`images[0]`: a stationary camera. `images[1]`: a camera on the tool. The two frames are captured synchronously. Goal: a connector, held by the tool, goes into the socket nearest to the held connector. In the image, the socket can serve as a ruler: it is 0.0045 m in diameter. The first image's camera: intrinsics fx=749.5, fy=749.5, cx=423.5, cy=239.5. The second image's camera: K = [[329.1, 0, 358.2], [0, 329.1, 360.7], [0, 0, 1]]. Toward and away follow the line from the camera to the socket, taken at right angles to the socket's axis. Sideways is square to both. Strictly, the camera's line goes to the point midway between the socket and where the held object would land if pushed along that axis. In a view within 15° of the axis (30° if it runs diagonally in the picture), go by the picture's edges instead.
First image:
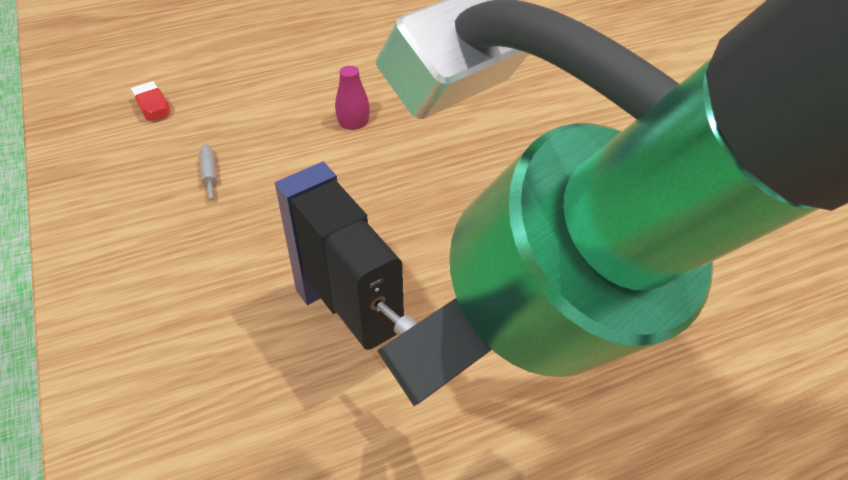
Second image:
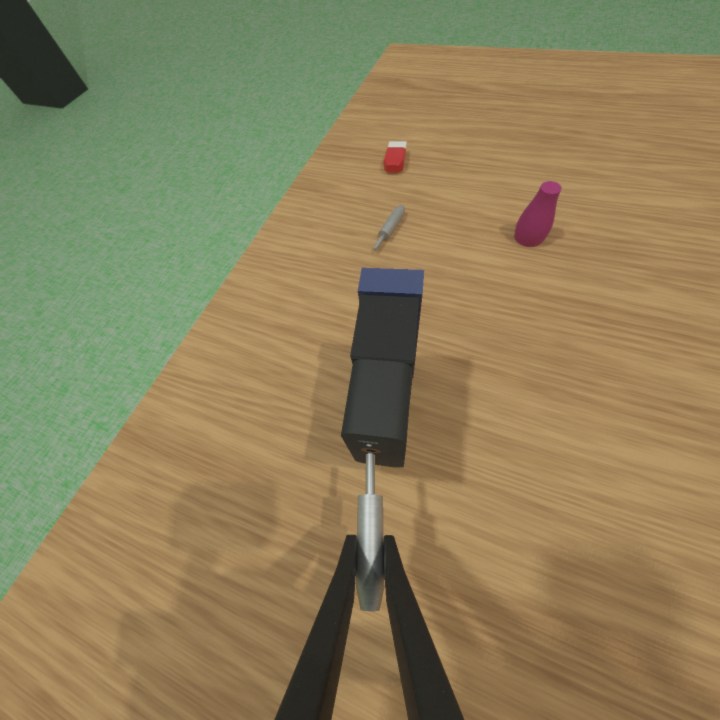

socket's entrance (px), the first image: (377, 303)
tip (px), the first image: (379, 304)
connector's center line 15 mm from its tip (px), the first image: (398, 320)
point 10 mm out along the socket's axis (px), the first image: (388, 316)
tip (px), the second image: (370, 453)
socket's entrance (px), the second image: (370, 450)
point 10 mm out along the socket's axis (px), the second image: (367, 473)
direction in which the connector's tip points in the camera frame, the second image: [0.02, -0.86, 0.51]
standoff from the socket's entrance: 1.4 mm
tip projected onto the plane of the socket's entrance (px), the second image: (370, 450)
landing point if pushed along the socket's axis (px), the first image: (377, 302)

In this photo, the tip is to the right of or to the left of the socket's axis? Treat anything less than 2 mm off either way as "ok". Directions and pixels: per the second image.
ok

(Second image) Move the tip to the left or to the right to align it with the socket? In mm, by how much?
0.1 mm right

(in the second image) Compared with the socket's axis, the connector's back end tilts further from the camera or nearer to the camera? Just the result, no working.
nearer

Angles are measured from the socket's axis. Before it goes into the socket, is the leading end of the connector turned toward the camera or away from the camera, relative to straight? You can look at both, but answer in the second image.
away

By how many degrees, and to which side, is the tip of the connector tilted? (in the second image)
7° to the left

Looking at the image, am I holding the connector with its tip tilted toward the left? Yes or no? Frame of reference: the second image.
Yes

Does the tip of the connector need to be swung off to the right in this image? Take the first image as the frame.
Yes.
